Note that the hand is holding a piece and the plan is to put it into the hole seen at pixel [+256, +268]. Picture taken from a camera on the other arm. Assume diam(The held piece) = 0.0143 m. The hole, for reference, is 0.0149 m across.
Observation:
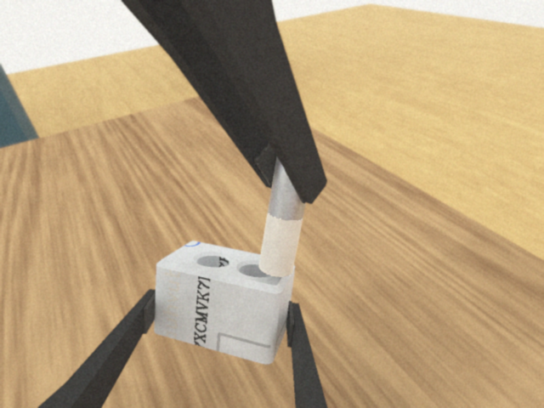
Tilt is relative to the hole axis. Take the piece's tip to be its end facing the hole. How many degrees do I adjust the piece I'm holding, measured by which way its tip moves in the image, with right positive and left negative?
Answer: 3°
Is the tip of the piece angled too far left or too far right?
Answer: Too far left
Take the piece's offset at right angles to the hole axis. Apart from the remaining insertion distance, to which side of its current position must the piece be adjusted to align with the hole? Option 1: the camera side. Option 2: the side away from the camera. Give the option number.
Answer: 2
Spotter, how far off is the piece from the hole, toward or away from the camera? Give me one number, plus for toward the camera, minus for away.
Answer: +6 mm
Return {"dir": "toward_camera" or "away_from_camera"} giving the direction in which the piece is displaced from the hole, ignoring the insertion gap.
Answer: {"dir": "toward_camera"}
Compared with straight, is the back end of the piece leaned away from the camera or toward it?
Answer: Toward the camera
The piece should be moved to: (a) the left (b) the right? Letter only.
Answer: a
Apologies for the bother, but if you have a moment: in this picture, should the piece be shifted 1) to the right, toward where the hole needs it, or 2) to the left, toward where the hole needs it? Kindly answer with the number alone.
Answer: 2
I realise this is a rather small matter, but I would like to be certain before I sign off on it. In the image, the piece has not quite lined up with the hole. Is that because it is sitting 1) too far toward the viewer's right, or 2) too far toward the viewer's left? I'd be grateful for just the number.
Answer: 1
